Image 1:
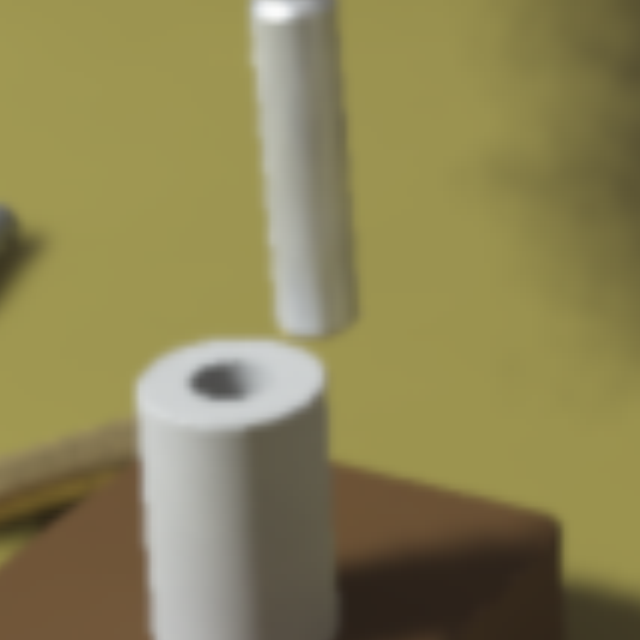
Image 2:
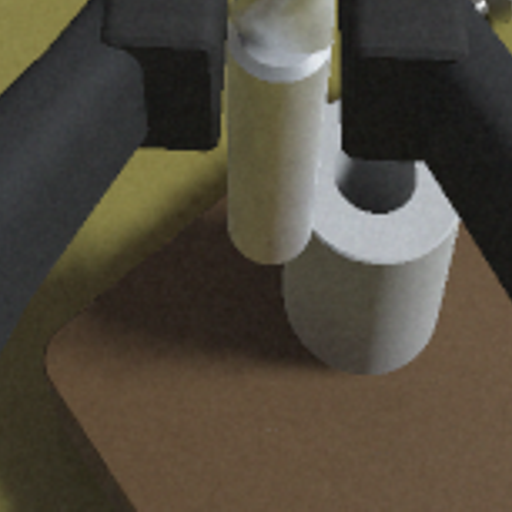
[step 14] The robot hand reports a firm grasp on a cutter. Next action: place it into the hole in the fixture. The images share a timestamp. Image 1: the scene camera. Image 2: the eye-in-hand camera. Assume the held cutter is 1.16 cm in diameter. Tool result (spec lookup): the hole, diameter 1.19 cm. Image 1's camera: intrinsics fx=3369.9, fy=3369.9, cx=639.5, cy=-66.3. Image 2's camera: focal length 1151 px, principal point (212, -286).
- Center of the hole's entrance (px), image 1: (231, 380)
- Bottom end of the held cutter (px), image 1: (319, 324)
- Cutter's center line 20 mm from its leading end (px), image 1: (308, 190)
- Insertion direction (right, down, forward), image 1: [0.01, 0.94, 0.34]
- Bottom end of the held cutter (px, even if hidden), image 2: (269, 224)
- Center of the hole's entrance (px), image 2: (375, 173)
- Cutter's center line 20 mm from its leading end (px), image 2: (273, 154)
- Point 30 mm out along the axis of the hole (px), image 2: (390, 52)
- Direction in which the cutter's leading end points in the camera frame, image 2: [0.01, 0.74, 0.67]
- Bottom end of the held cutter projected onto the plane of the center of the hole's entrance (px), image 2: (269, 230)
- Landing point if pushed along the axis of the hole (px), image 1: (319, 334)

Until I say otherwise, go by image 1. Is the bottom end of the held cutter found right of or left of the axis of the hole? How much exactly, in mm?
12 mm right

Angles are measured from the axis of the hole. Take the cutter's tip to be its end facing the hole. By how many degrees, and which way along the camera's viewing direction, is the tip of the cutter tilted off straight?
2° toward the camera

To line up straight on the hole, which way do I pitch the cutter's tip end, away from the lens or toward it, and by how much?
Away from the lens, 2°

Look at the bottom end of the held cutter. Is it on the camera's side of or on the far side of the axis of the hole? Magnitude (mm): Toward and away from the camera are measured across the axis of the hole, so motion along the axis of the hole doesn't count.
12 mm to the far side

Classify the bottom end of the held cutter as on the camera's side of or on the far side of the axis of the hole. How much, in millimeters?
12 mm to the far side

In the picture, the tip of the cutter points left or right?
right

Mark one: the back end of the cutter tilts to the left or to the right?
left

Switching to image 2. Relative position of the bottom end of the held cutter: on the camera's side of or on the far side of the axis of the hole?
Camera's side

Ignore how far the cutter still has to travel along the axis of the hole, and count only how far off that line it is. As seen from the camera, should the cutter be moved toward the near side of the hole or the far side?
far
